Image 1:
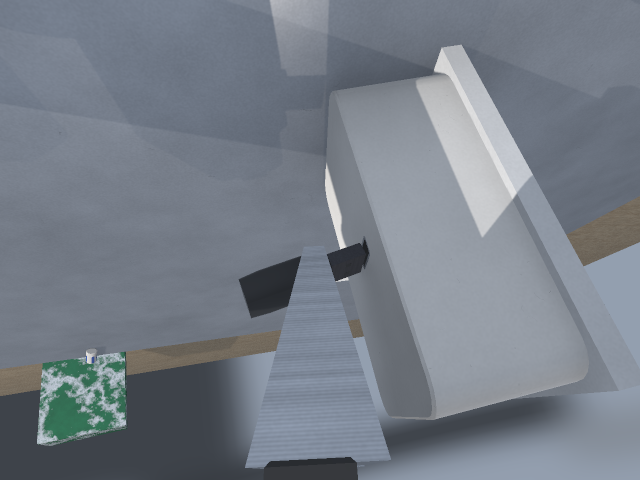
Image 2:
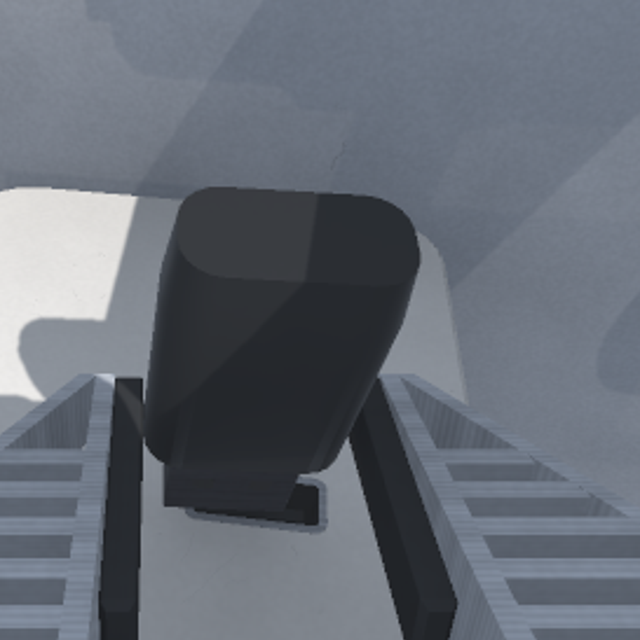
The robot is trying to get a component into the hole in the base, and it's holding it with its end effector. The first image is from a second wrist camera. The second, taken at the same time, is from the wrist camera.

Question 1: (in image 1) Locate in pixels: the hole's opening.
(364, 253)

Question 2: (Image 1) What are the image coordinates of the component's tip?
(360, 257)

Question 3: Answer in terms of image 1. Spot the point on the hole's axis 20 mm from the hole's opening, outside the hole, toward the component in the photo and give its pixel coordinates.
(301, 266)

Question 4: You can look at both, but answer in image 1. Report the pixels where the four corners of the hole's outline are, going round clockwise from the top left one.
(364, 237), (369, 252), (364, 267), (360, 253)

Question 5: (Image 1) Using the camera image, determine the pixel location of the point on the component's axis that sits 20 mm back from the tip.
(302, 278)

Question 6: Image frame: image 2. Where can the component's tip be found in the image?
(222, 489)

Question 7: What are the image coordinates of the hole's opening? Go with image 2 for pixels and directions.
(256, 498)

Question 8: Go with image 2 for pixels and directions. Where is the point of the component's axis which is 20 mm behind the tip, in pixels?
(254, 381)

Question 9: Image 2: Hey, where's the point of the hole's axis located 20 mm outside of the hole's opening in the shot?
(276, 359)

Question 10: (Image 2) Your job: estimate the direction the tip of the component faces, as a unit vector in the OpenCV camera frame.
[-0.08, 0.62, 0.78]

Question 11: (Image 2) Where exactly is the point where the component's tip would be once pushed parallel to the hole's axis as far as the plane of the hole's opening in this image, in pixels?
(222, 494)

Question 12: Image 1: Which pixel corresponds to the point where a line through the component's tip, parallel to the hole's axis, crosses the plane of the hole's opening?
(363, 257)

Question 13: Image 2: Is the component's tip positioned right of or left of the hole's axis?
left

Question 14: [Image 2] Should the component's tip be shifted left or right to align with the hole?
right

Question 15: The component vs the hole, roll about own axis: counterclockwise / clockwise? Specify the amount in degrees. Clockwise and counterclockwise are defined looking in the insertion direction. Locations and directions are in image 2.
7° counterclockwise

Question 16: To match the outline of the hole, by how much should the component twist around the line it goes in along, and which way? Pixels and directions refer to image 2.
Clockwise, 7°.

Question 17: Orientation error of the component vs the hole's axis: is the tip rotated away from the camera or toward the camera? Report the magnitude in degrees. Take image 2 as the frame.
10° away

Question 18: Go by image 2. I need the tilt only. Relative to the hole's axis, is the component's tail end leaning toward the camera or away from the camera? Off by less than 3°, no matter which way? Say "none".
toward

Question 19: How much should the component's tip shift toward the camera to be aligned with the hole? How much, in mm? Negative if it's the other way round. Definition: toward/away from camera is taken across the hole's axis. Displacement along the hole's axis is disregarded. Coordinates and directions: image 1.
3.2

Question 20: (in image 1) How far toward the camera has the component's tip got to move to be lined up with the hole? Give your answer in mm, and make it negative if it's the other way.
3.2
